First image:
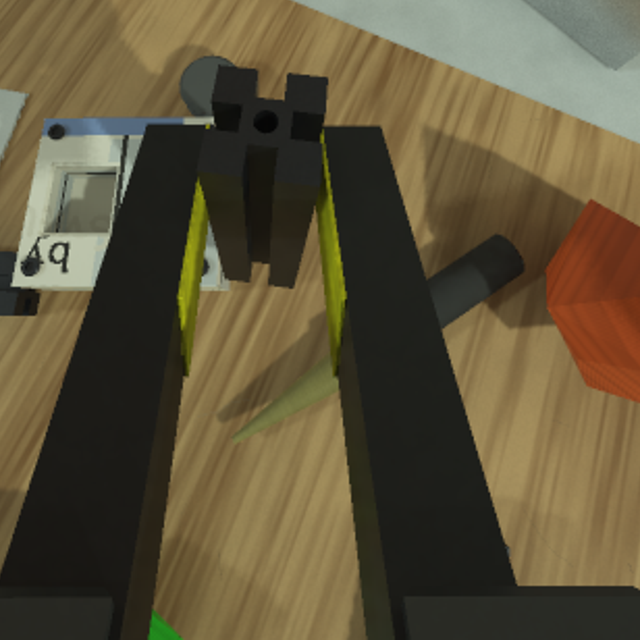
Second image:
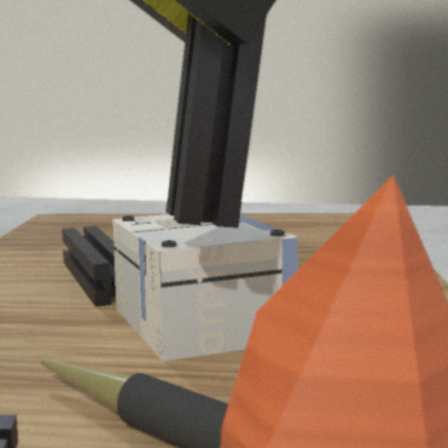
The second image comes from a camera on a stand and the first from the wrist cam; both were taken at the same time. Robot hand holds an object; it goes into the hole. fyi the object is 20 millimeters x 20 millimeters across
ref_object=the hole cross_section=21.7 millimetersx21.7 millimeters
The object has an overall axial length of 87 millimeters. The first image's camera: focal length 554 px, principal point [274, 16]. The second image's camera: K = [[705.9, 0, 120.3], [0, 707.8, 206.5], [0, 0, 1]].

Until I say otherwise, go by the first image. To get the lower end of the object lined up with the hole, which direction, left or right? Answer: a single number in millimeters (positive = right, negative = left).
-61.9

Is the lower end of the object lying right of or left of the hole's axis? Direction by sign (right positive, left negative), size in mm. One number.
+61.9

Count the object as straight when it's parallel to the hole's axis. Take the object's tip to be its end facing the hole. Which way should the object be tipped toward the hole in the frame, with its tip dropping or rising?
rising

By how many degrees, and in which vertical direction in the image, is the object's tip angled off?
7.6° down

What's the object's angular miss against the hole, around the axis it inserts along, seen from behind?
6.9 degrees clockwise

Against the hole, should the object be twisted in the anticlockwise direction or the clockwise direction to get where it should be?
anticlockwise

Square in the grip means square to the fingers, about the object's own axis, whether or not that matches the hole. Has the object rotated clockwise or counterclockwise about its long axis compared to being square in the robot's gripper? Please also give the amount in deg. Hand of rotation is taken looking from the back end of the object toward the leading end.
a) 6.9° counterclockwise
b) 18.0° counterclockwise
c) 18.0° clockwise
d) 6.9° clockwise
d

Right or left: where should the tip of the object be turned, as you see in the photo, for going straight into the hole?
right

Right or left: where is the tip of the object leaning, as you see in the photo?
left

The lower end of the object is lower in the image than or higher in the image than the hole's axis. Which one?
Lower

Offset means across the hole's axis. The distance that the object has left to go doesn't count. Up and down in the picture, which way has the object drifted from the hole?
Down

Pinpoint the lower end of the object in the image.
[263, 247]

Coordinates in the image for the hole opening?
[80, 198]

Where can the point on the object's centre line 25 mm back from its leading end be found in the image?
[264, 224]

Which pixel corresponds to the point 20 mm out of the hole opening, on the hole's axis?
[58, 185]

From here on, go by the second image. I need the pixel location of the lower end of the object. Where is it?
[200, 219]

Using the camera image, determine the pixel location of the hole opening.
[183, 221]

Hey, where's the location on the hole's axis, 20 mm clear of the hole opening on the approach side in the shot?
[182, 174]

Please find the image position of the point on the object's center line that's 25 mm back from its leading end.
[209, 145]

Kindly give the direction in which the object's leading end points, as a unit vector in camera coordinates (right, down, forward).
[-0.10, 0.98, 0.17]

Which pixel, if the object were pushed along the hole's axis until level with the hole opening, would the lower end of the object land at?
[201, 257]

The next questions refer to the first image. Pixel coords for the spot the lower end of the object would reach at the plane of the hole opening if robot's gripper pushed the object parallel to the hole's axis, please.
[265, 251]
